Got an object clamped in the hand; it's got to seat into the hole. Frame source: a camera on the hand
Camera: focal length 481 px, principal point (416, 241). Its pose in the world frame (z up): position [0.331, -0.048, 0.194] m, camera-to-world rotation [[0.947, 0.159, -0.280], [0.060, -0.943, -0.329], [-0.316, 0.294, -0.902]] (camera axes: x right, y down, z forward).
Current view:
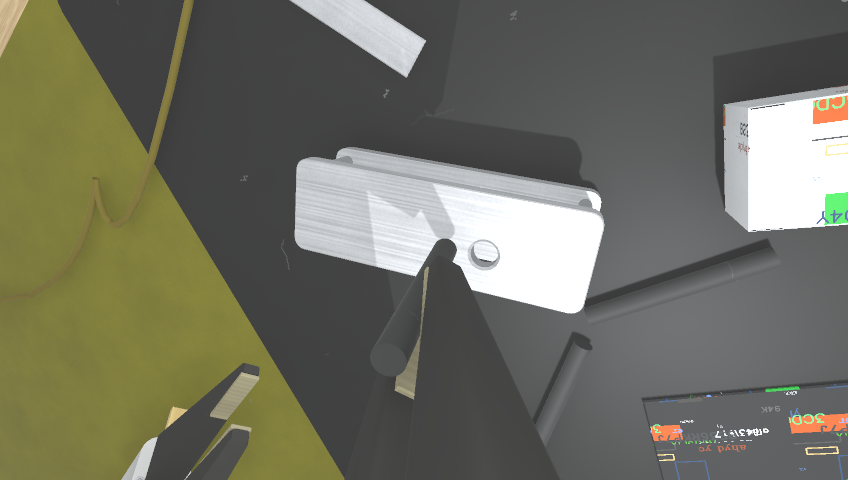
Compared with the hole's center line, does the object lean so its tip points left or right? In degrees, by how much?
5° left
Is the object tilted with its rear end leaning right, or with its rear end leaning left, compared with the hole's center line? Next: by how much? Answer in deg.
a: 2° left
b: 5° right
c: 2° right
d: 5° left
b
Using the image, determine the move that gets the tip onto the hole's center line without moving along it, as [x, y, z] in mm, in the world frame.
[11.5, -3.1, 0.0]
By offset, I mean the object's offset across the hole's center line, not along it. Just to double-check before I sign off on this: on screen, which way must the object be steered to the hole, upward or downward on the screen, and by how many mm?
Downward, 3.8 mm
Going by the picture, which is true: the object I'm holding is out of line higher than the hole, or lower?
higher
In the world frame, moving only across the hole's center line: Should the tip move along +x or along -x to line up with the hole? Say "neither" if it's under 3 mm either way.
+x
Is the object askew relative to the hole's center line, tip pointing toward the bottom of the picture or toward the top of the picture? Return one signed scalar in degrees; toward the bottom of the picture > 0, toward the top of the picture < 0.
-1
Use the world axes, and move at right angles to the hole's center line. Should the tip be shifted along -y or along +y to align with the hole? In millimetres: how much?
3.1 mm -y
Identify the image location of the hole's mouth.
(483, 255)
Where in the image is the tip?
(445, 249)
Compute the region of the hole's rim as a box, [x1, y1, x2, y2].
[470, 242, 497, 268]
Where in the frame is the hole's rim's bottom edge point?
(483, 268)
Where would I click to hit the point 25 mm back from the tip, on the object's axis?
(430, 278)
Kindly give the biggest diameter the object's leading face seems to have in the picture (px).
23
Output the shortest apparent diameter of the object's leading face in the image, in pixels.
21
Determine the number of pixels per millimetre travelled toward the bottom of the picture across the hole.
2.7
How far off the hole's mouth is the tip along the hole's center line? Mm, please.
9.0 mm
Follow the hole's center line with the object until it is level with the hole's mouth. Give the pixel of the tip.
(452, 241)
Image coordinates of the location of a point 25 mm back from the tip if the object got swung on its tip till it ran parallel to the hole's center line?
(422, 276)
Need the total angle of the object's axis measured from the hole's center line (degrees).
5
